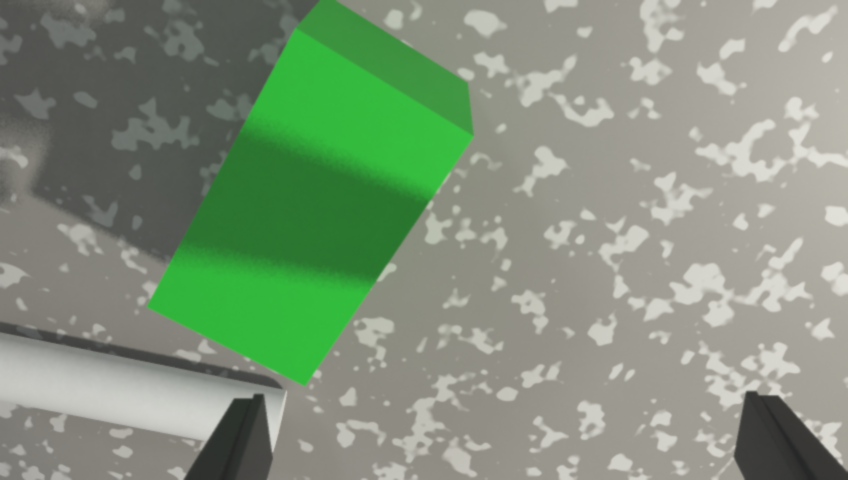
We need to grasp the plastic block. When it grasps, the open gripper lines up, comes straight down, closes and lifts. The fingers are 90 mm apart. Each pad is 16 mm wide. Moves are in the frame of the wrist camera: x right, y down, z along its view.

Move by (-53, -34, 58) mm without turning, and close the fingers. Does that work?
Yes

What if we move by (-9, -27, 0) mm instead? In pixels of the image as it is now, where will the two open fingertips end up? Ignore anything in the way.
(221, 288) and (689, 283)

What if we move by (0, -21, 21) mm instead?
(288, 306) and (699, 302)

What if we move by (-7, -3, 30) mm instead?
(263, 382) and (653, 380)

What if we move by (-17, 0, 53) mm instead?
(243, 377) and (588, 375)
